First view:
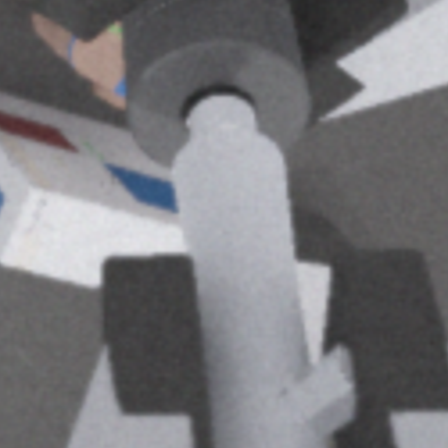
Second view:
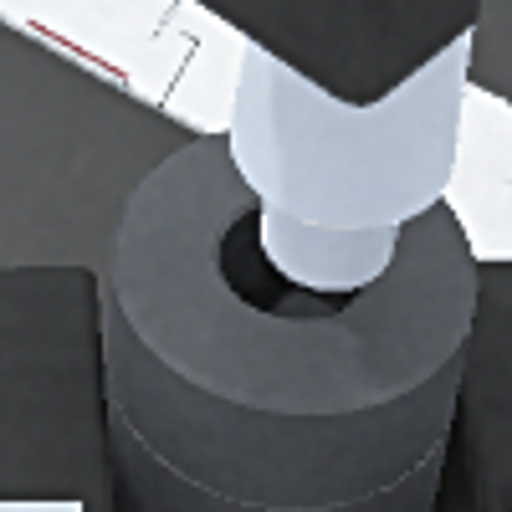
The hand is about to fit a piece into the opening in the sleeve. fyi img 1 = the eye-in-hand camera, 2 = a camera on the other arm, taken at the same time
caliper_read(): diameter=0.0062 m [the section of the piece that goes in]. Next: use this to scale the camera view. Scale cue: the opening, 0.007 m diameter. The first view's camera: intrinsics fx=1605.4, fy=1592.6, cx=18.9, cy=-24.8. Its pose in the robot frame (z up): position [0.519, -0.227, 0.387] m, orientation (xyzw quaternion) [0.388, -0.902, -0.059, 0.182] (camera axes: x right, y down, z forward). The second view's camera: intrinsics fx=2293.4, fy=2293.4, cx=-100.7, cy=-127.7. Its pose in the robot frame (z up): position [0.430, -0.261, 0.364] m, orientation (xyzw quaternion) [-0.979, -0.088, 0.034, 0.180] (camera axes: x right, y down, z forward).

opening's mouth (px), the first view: (218, 113)
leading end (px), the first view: (221, 119)
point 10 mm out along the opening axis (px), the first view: (228, 186)
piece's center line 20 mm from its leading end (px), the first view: (242, 274)
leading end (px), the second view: (326, 239)
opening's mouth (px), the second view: (292, 255)
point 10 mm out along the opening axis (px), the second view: (309, 116)
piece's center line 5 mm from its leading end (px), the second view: (337, 170)
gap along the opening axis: 2.8 mm
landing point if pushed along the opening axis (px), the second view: (321, 276)
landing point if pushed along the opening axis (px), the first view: (218, 100)
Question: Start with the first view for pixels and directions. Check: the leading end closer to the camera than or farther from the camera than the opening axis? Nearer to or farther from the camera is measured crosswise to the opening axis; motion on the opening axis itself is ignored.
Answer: closer
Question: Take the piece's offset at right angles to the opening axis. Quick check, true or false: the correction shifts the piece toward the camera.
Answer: False
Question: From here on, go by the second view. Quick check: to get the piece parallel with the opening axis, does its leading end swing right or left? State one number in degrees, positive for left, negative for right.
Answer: -1
